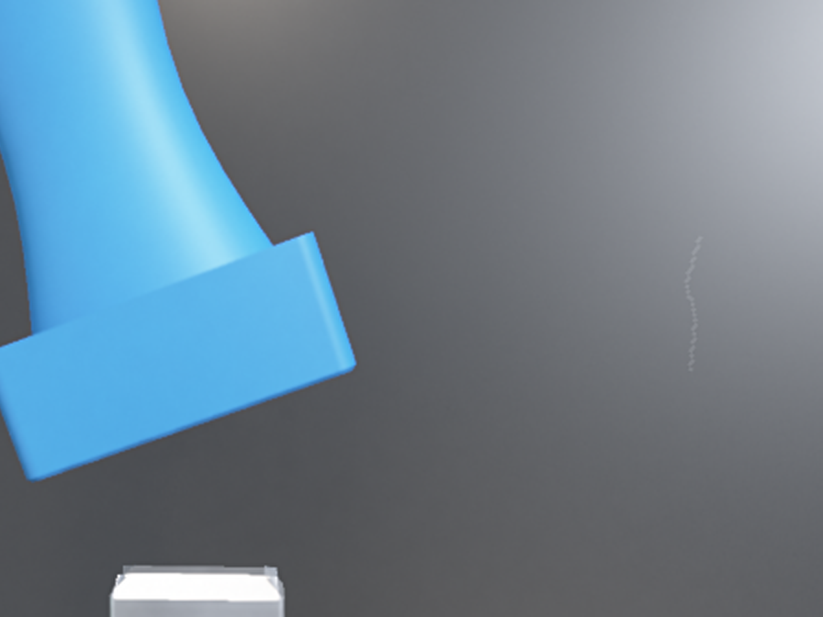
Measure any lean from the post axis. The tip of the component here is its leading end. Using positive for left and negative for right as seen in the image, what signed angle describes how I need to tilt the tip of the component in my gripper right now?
19°

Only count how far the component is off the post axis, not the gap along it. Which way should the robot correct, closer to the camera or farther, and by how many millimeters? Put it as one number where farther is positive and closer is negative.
+3 mm

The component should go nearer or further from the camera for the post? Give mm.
Further, 3 mm.

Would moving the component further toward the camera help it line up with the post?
No
